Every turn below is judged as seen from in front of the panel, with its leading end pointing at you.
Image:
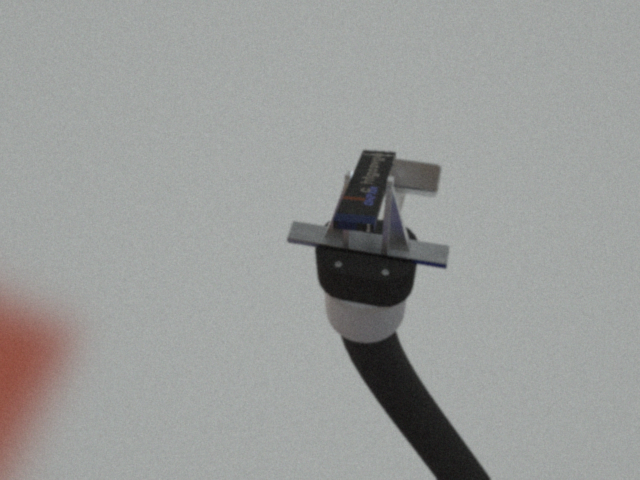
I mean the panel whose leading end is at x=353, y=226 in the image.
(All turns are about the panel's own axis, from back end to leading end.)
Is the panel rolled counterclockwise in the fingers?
Yes
